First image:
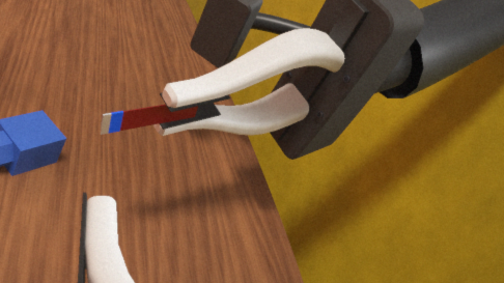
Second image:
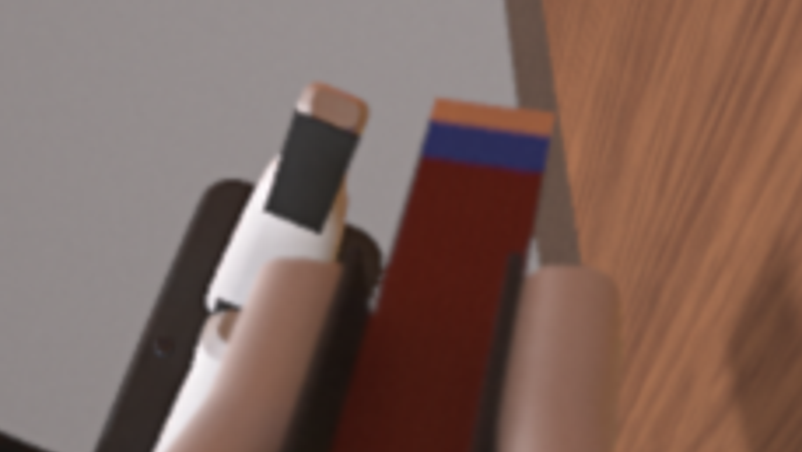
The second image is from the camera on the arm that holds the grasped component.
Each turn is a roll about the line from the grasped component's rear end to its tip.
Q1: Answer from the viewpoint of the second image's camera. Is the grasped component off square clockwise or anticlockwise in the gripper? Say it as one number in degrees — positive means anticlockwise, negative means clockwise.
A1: -8
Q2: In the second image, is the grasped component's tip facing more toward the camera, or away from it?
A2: Away
